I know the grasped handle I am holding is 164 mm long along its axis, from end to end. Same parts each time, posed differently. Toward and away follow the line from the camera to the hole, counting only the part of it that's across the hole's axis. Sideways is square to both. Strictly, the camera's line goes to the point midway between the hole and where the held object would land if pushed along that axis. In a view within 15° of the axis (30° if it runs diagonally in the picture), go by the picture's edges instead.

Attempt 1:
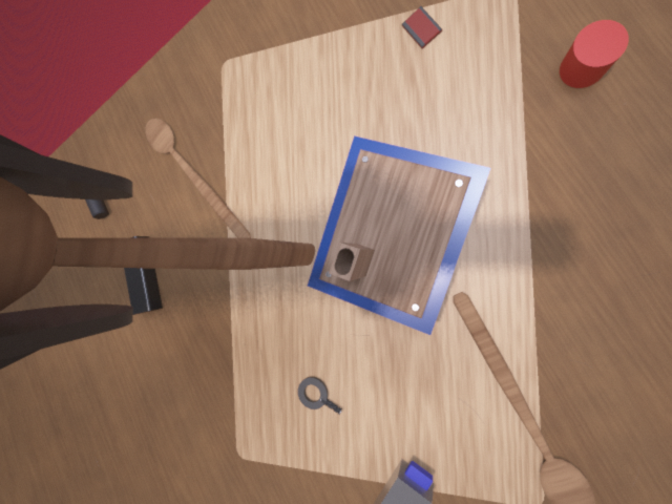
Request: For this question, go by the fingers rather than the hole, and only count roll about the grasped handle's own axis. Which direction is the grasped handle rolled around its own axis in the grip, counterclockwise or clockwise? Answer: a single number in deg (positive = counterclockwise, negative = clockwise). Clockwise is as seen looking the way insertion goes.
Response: -15
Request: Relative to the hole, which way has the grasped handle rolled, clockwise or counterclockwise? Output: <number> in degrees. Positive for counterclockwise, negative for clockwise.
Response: 3
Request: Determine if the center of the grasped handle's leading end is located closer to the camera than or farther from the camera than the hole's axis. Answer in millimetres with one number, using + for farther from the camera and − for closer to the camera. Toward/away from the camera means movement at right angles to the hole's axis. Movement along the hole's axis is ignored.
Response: 15
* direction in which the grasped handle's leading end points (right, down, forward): [0.31, 0.01, 0.95]
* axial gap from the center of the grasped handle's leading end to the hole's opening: 8 mm

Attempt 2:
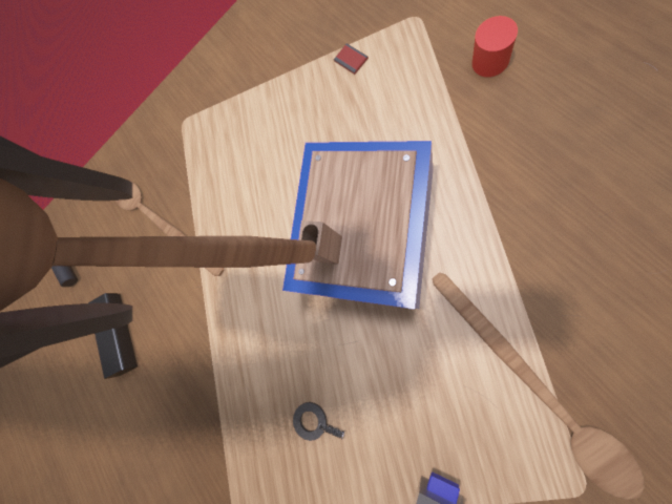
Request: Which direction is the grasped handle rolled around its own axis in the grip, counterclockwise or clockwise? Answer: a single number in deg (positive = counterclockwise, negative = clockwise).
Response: -16
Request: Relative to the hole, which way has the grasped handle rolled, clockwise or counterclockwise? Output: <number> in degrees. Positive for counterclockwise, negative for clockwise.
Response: -11
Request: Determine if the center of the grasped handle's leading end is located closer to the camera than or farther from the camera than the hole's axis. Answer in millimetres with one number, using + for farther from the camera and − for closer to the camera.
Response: -5
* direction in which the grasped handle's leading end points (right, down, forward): [0.31, 0.00, 0.95]
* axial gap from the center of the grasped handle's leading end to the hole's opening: 1 mm

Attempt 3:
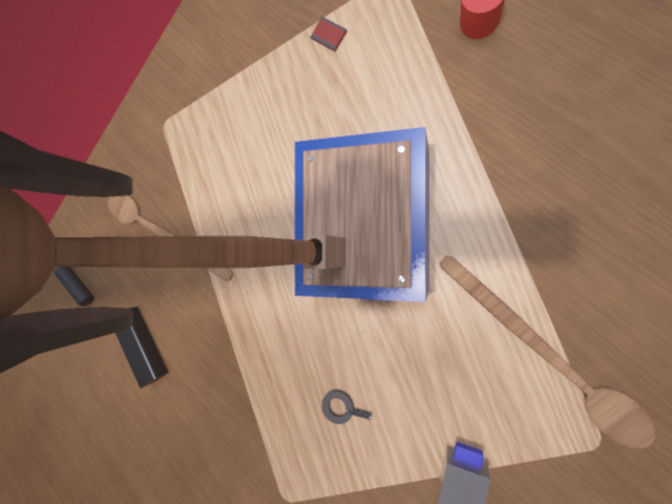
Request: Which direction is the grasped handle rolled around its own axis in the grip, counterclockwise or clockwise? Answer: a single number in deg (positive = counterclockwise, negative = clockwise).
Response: 0
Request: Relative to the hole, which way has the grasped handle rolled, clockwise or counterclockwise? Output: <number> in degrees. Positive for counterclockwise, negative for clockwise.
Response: 0
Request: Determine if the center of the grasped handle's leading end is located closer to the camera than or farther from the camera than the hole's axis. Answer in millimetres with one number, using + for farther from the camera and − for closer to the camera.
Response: 0
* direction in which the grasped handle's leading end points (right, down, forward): [0.31, 0.00, 0.95]
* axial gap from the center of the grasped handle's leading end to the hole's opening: 3 mm

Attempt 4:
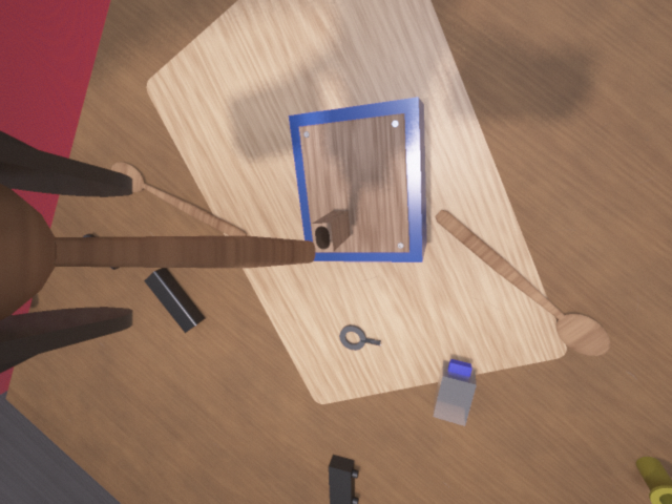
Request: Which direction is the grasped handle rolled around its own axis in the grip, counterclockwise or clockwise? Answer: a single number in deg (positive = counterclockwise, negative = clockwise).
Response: 0
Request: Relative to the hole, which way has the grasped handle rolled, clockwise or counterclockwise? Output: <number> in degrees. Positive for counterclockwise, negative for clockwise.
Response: 0
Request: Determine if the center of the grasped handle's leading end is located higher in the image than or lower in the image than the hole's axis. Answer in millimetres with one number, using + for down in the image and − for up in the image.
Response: 0
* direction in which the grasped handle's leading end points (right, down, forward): [0.31, 0.00, 0.95]
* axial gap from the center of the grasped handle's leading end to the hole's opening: 28 mm

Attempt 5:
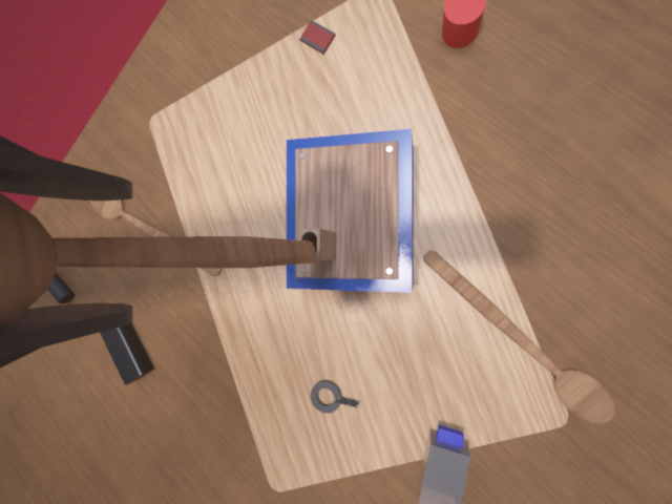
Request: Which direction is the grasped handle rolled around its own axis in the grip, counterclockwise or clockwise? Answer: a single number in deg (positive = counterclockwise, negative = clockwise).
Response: 16
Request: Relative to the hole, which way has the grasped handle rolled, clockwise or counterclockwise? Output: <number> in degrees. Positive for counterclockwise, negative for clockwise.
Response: 16
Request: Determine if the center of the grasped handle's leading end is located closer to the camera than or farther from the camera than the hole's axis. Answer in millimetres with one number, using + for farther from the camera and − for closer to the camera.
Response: -6
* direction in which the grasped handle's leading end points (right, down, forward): [0.31, 0.00, 0.95]
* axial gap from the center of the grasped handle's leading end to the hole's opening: 11 mm

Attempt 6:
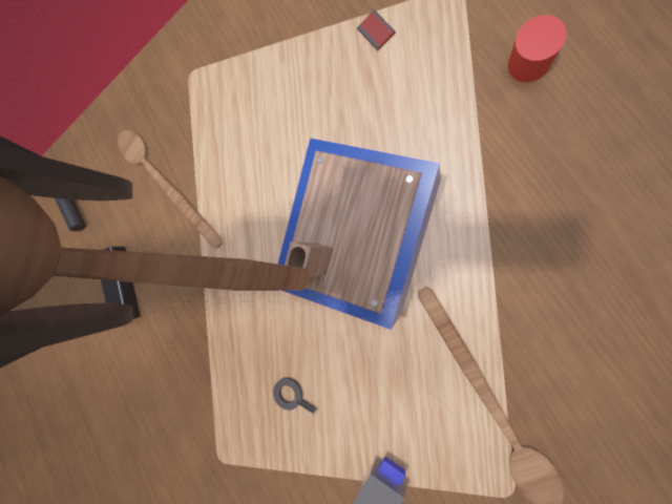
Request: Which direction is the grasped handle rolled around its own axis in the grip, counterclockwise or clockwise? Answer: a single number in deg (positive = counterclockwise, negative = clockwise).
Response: -16
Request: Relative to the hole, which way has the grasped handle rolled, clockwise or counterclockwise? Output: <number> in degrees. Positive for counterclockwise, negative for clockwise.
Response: 0
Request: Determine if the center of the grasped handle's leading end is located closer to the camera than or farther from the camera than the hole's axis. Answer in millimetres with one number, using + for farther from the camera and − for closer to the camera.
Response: -5
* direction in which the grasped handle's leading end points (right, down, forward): [0.28, 0.10, 0.95]
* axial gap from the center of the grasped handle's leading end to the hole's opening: 4 mm

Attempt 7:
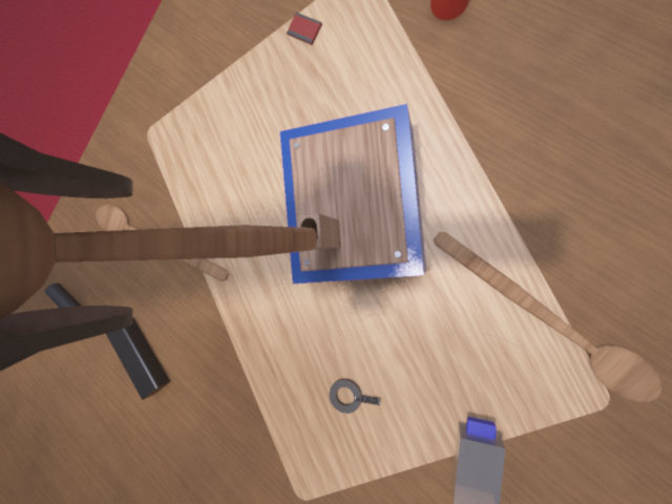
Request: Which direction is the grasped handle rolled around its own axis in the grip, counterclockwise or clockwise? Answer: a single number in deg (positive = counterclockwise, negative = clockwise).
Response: 0
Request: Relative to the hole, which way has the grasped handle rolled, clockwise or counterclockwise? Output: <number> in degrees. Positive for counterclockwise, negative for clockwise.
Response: -5
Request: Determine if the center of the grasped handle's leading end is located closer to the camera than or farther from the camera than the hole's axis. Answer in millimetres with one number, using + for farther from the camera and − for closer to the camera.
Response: -4
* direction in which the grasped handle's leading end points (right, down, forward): [0.32, -0.05, 0.95]
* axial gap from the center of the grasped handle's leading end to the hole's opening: 3 mm

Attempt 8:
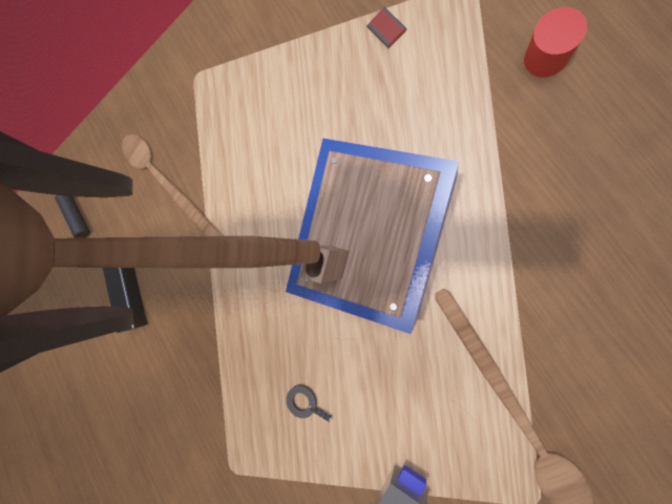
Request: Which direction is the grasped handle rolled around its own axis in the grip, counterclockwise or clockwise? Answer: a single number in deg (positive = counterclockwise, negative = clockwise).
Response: -5
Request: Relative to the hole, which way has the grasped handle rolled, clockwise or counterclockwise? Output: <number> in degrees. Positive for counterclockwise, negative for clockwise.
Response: 10
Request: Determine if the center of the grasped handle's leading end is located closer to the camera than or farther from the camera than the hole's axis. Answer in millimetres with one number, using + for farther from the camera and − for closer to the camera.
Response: -2
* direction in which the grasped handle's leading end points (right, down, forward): [0.34, 0.00, 0.94]
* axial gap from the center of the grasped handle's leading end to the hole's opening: 0 mm
